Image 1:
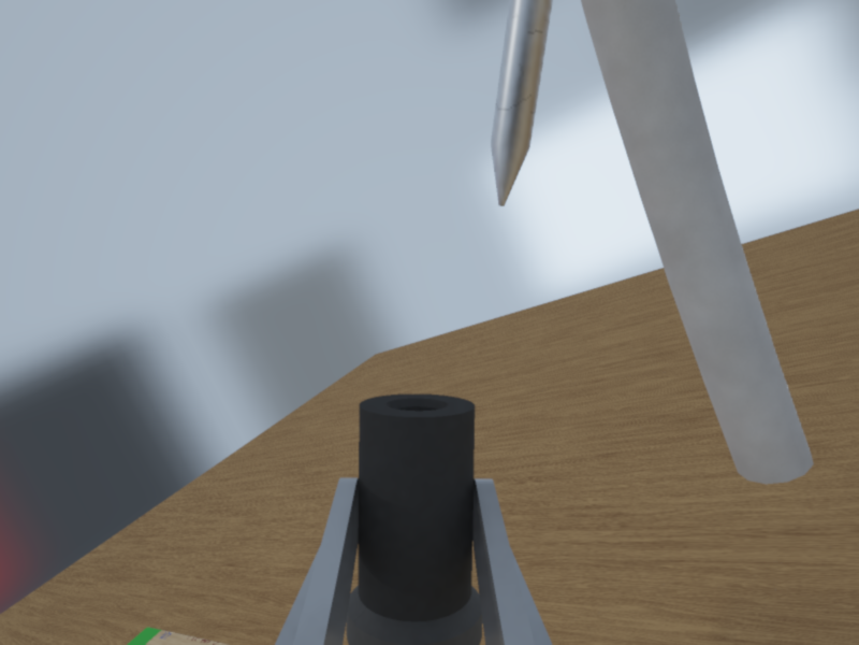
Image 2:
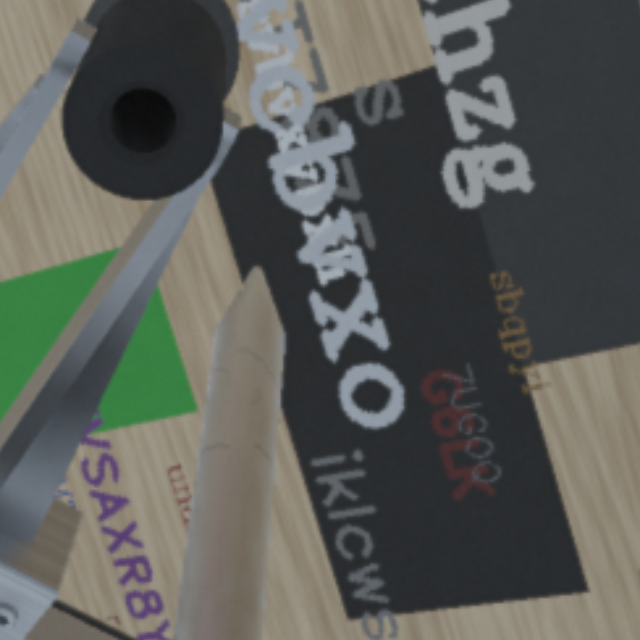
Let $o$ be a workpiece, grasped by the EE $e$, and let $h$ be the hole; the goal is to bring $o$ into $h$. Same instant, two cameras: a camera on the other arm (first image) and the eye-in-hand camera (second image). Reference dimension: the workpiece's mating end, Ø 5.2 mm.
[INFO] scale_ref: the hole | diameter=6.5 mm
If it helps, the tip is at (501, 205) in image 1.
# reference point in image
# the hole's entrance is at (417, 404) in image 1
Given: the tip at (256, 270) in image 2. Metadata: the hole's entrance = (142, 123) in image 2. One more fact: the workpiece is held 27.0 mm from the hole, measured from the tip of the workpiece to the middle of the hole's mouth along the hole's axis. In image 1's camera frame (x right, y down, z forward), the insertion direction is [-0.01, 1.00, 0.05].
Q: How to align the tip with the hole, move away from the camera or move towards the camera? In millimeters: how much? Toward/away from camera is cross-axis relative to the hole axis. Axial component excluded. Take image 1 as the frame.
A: towards, 3 mm

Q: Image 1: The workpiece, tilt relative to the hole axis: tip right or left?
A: left

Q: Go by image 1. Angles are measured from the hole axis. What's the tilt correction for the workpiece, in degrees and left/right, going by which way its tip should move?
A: 6° right

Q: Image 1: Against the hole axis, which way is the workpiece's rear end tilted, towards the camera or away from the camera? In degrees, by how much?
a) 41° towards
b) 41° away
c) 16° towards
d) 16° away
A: c

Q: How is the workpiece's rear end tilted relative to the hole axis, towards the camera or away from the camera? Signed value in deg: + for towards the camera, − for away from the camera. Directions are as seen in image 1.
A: 16

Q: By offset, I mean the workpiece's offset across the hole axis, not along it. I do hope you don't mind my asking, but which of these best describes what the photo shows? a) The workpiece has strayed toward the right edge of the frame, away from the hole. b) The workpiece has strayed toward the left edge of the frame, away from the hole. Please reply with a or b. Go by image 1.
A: a

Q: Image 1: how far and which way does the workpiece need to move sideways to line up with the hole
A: 11 mm left
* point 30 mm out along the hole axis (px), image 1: (419, 178)
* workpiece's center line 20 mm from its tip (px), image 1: (524, 44)
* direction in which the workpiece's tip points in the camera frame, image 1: [-0.10, 0.94, 0.33]
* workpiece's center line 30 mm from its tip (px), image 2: (224, 575)
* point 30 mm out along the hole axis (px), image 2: (115, 238)
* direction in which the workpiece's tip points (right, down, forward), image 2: [0.09, -0.65, 0.75]
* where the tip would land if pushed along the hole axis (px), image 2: (254, 162)
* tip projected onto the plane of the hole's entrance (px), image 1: (497, 401)

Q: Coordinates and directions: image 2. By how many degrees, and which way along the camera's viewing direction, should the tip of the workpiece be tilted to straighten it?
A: 17° away from the camera

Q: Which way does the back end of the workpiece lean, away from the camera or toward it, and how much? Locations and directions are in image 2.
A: Away from the camera, 17 degrees.

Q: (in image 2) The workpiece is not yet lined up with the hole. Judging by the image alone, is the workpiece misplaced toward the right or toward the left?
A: Toward the right

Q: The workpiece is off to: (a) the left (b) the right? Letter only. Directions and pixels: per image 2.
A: b
